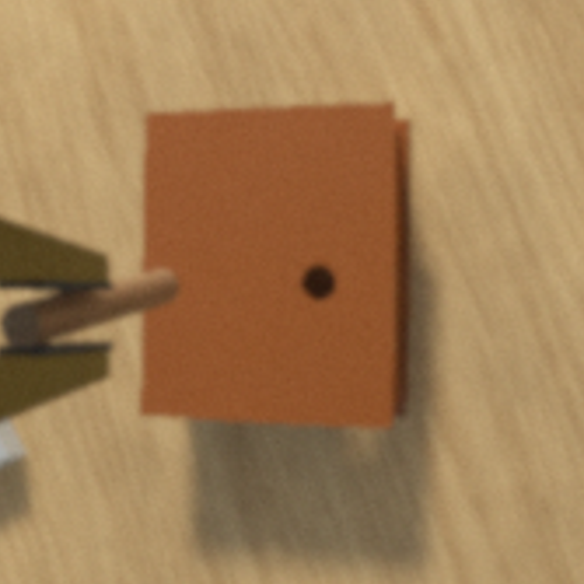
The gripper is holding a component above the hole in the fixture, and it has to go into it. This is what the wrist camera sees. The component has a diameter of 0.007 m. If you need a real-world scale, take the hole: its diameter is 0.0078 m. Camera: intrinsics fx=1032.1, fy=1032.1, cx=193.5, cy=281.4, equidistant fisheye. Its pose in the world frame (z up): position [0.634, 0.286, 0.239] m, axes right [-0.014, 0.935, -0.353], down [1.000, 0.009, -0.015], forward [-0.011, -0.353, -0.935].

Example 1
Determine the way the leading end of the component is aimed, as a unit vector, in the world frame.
[-0.11, 0.00, -0.99]
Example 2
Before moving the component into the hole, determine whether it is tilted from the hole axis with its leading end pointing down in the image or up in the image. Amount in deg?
up, 6.5 degrees
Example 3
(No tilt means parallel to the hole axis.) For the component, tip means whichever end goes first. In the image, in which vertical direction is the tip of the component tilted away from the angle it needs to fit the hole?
Up
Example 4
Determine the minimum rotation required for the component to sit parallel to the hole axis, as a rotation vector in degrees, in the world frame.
[0, -6, 0]
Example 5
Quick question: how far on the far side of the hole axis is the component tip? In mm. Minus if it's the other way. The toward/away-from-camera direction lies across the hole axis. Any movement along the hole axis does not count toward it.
24
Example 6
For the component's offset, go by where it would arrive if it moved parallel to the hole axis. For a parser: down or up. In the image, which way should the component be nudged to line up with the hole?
up
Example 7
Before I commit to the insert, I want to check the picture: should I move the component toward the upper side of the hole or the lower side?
Move it toward the upper side in the picture.
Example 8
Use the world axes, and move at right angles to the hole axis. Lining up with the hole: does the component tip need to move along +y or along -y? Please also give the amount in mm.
+y, 24 mm
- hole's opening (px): [318, 282]
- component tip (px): [162, 287]
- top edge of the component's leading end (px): [162, 269]
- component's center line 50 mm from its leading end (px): [39, 320]
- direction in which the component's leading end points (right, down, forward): [0.35, -0.10, 0.93]
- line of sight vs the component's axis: 23.0 degrees
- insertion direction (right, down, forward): [0.35, 0.02, 0.94]
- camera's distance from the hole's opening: 22.2 cm
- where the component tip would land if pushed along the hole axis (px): [212, 288]
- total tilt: 6.5 degrees
